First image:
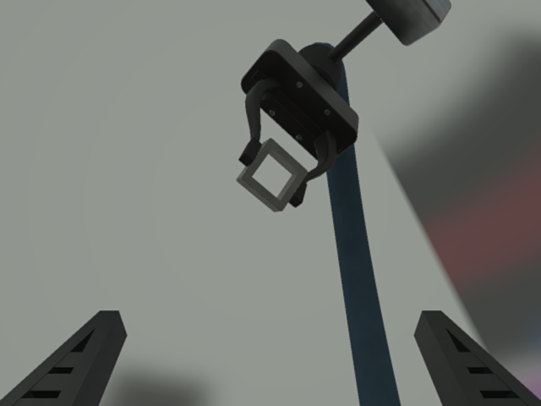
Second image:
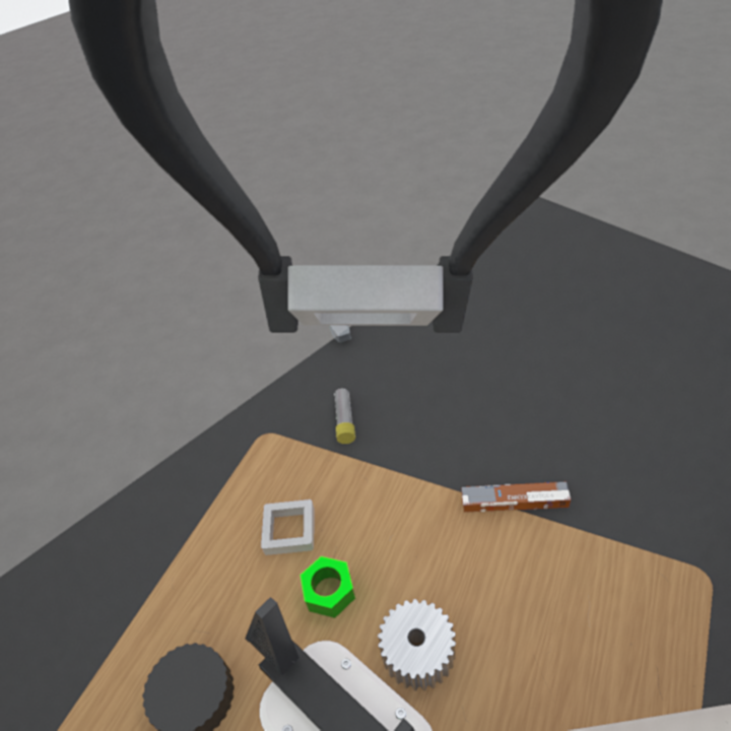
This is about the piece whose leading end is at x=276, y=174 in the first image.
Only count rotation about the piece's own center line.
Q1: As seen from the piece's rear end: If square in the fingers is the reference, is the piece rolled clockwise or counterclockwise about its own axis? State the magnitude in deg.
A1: 0°
